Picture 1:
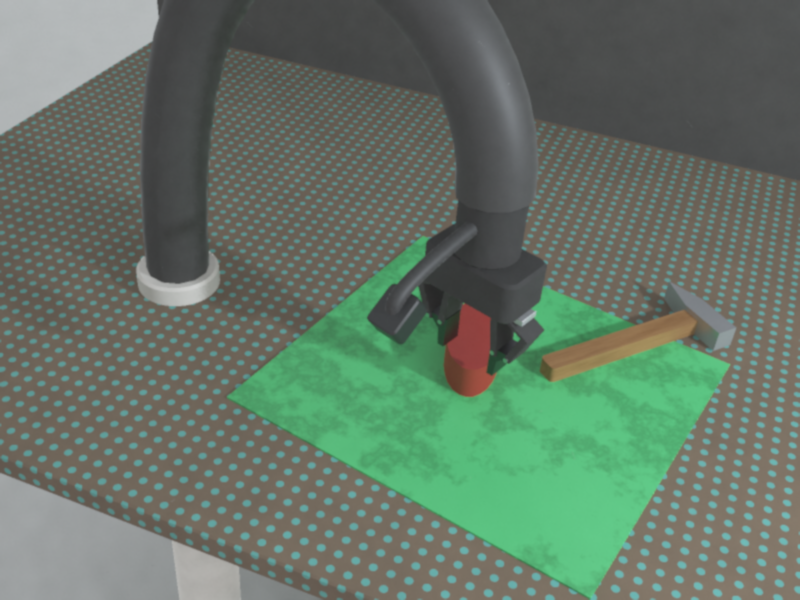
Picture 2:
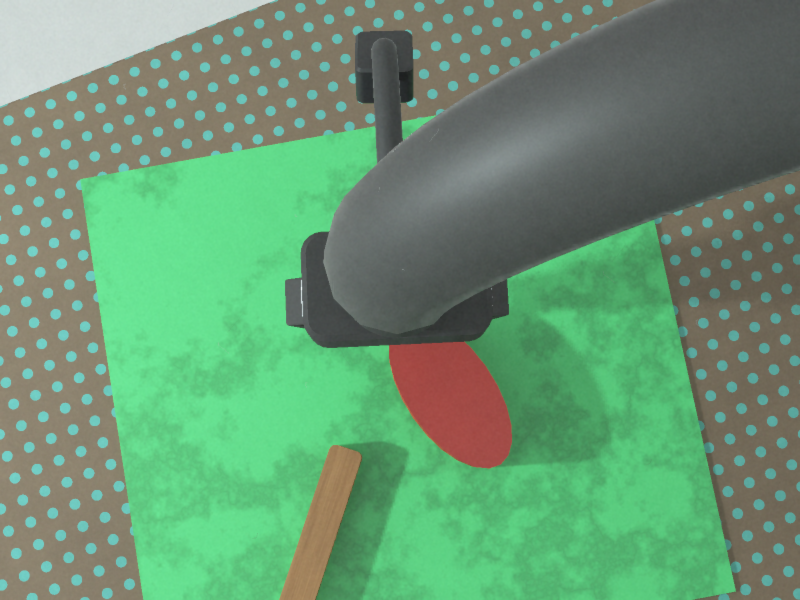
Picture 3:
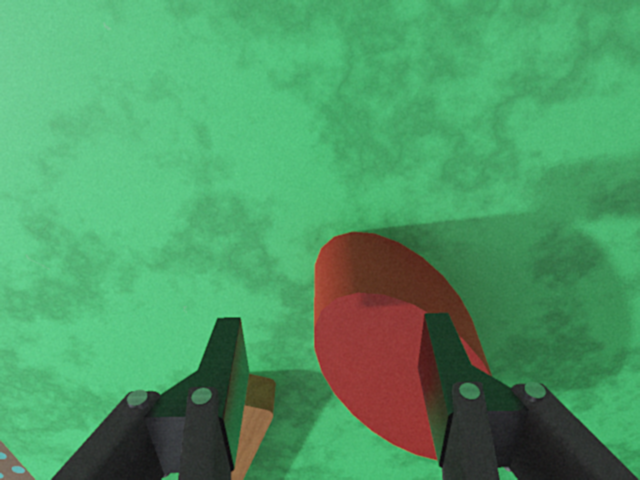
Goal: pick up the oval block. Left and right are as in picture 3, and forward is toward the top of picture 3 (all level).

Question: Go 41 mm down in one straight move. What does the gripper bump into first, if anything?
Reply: The oval block
